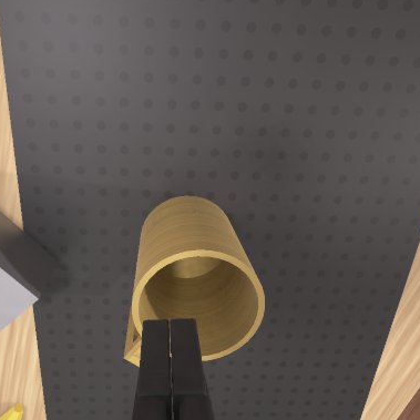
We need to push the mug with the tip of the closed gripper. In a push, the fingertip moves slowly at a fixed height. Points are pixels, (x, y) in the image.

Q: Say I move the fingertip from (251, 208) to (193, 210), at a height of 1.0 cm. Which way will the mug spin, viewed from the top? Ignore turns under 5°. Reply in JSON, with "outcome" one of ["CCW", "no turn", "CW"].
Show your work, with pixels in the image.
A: In the image, it goes mostly left.
The center of mass is at (184, 270). Projected to the push's height, it's at (182, 251).
The push's line passes above the center of mass.
Pushing left, above the center of mass, turns it counterclockwise.
Answer: {"outcome": "CCW"}
